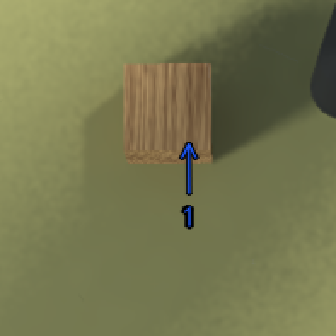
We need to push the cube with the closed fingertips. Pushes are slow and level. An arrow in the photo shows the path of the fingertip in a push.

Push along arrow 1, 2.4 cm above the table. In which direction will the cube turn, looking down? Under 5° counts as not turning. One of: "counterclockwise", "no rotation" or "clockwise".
counterclockwise
